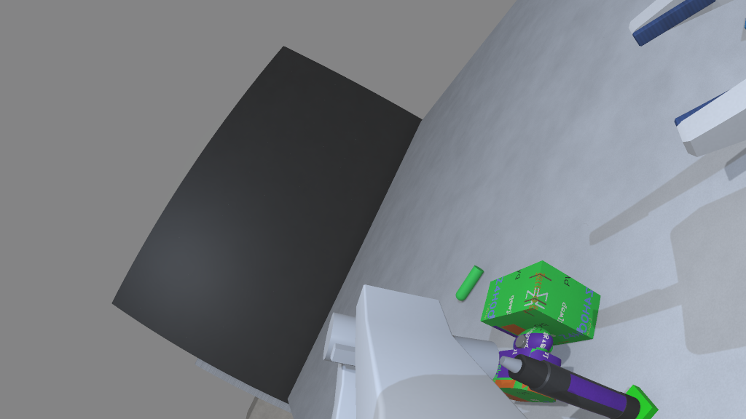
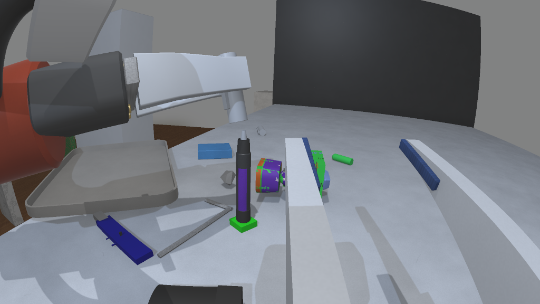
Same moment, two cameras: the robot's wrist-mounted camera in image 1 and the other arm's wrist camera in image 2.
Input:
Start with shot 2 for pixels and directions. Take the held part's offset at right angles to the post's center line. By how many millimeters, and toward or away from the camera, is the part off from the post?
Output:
1.8 mm toward the camera.
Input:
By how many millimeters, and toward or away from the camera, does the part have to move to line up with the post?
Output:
1.8 mm away from the camera.
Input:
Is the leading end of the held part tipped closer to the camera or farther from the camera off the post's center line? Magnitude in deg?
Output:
closer, 9°
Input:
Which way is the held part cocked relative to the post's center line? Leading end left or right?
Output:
right
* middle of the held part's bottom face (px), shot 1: [488, 363]
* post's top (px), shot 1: [502, 360]
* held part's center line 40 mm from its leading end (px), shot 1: [354, 341]
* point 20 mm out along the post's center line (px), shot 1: [449, 337]
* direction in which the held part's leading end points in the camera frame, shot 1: [0.96, 0.24, 0.12]
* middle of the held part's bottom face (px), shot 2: [238, 121]
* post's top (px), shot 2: [243, 130]
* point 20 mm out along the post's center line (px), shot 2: [244, 101]
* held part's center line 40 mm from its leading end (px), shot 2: [228, 64]
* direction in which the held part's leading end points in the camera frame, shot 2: [0.17, 0.97, 0.16]
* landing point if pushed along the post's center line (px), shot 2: [238, 130]
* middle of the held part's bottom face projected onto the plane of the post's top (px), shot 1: [504, 369]
